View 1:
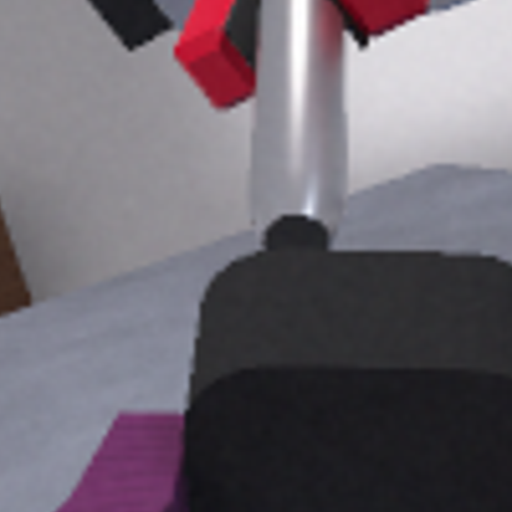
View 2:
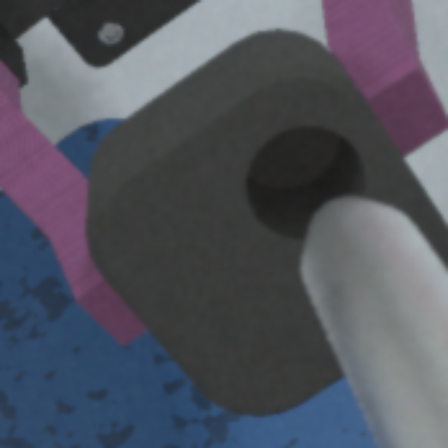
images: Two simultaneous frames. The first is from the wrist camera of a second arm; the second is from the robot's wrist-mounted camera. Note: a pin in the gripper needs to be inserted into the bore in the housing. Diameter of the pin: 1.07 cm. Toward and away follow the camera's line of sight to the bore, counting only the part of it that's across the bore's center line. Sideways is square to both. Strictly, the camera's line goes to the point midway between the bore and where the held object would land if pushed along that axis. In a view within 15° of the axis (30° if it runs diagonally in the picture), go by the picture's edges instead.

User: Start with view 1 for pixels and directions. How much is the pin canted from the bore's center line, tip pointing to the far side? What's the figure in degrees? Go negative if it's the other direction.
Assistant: -1

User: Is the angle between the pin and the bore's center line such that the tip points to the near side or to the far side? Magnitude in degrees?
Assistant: Near side, 1 deg

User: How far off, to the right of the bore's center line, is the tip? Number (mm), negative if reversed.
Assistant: -1.6

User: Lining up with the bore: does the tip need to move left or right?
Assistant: Right

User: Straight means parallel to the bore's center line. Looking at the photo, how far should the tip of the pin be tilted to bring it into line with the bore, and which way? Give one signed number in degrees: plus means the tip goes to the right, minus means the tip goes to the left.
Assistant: -2°

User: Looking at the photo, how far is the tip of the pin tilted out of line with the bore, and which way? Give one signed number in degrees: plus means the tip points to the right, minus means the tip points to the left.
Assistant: 2°

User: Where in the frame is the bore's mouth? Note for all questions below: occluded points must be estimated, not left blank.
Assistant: (305, 345)

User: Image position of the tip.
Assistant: (296, 242)

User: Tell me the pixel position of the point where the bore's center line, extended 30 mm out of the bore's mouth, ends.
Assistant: (317, 169)

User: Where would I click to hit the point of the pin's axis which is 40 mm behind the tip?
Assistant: (301, 49)

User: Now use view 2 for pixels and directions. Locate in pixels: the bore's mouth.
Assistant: (306, 183)

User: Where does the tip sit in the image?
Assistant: (346, 233)

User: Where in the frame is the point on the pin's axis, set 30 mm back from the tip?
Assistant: (442, 399)

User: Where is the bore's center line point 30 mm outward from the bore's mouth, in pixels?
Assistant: (361, 311)

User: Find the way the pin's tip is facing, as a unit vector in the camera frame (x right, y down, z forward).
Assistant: [-0.21, -0.50, 0.84]

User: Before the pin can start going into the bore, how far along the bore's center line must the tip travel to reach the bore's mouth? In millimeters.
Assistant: 16.3 mm

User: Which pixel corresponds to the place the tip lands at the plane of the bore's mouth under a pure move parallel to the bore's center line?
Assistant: (318, 173)

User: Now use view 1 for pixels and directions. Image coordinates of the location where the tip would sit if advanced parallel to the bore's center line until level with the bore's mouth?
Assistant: (288, 343)

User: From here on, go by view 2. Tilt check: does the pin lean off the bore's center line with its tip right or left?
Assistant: Left

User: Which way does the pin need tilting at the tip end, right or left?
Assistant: Right
